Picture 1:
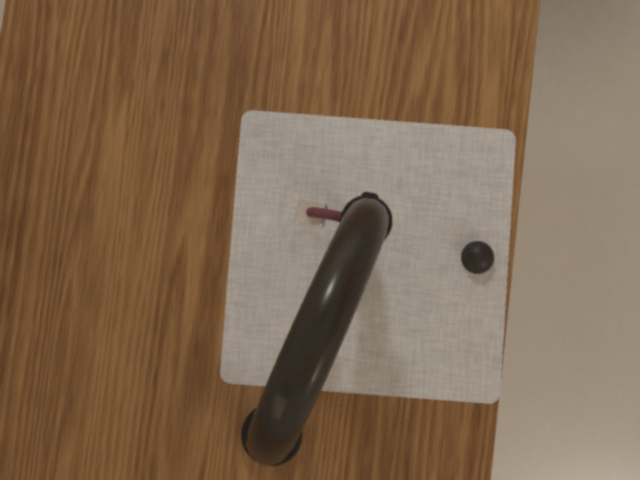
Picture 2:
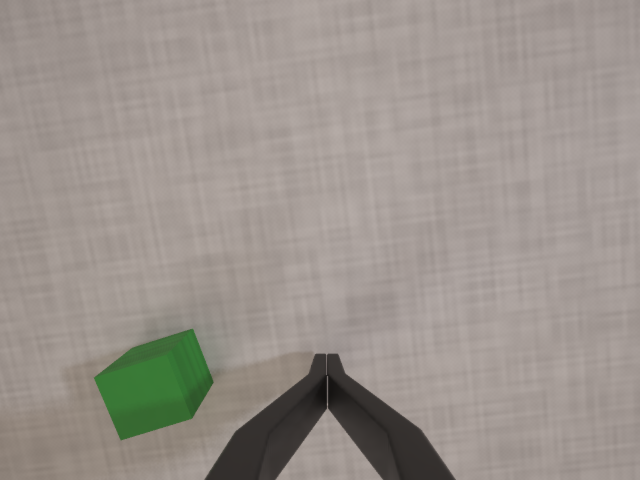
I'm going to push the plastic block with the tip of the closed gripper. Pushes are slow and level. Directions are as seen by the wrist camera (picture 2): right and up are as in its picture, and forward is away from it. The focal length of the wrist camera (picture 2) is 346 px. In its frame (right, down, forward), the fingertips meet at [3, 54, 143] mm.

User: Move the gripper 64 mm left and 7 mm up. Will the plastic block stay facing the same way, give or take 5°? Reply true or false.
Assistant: false

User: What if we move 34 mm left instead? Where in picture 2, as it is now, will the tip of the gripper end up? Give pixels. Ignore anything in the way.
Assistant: [244, 370]

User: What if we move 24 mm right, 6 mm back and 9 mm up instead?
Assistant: [386, 353]
